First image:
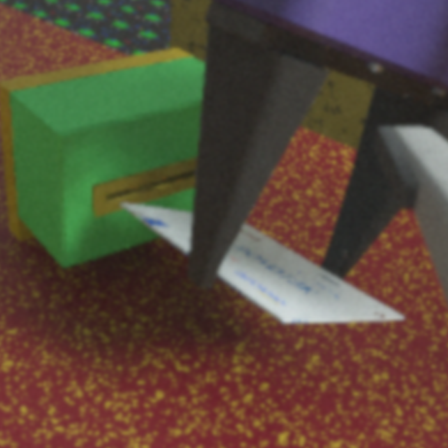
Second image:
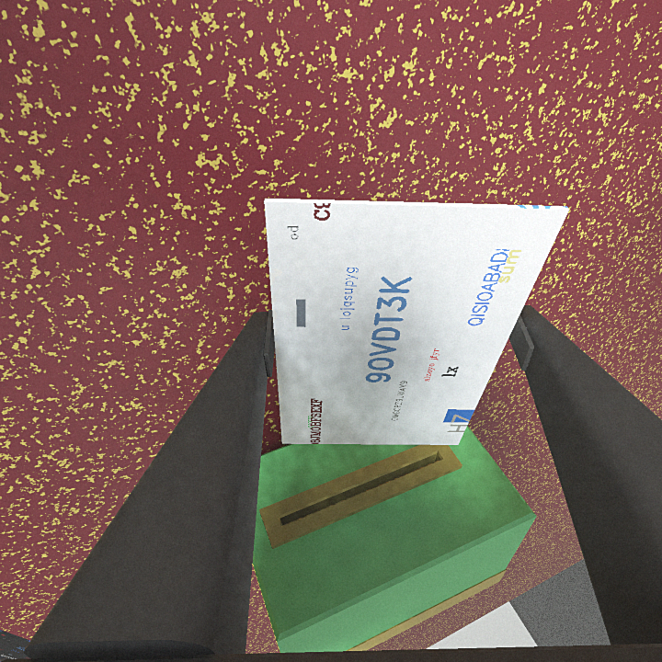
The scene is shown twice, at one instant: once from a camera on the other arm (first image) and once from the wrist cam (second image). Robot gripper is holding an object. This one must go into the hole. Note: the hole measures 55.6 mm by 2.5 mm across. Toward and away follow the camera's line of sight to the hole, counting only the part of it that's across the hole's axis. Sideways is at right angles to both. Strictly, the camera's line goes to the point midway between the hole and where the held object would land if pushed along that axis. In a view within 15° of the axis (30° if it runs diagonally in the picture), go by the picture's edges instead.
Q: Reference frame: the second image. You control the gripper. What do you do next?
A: Tilt the object's tail end 4° left and 4° away from the camera, pivoting on its tip. Turn it 23° counterclockwise, as seen from its tail end. Shift the object 1.2 mm left and 6.9 mm towards the camera. Then guide it straight in.
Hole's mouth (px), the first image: [171, 180]
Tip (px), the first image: [182, 212]
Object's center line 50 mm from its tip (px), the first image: [269, 269]
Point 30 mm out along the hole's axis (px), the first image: [218, 215]
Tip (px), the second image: [370, 443]
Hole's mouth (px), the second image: [364, 486]
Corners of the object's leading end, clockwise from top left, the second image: [286, 441], [452, 442], [453, 445], [286, 444]
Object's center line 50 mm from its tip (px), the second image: [391, 336]
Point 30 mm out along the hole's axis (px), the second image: [367, 431]
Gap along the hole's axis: 14.1 mm
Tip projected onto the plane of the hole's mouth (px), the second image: [368, 467]
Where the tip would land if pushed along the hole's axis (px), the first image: [161, 195]
